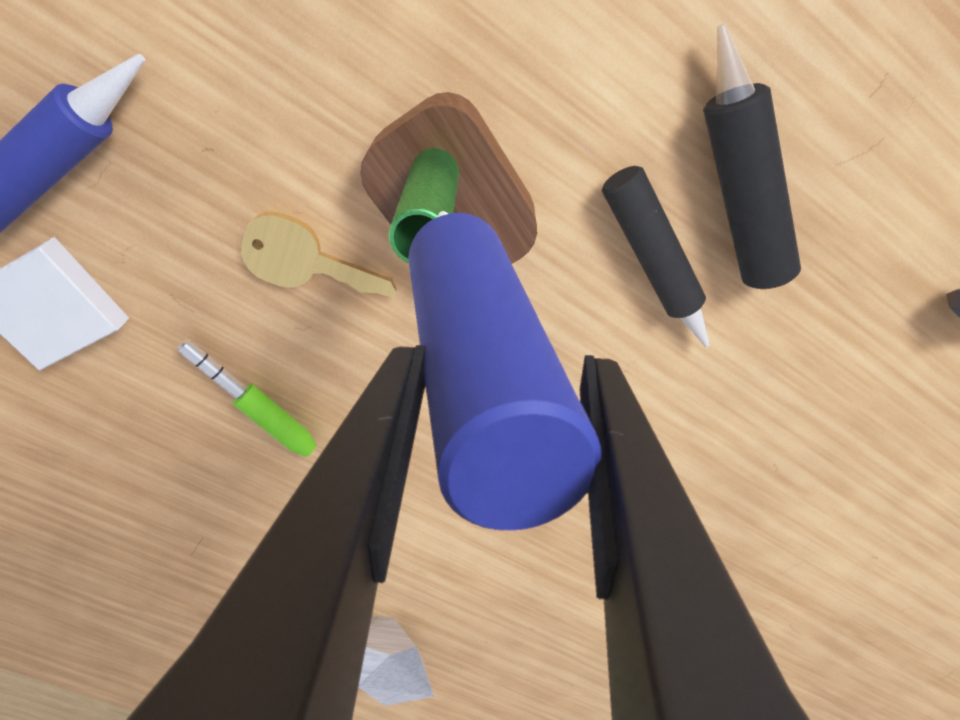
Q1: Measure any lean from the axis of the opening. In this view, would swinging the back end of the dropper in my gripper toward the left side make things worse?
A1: No
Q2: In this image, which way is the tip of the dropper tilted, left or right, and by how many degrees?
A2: Left, 8.4 degrees
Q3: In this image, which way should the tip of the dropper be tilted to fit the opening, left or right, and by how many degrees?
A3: Right, 8.4 degrees
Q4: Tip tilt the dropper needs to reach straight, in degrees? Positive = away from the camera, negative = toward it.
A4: -5.0°
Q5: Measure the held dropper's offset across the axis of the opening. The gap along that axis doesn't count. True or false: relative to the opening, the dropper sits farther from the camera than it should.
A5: False
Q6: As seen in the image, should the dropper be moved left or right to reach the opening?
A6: Left
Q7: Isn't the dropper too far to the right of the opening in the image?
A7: Yes
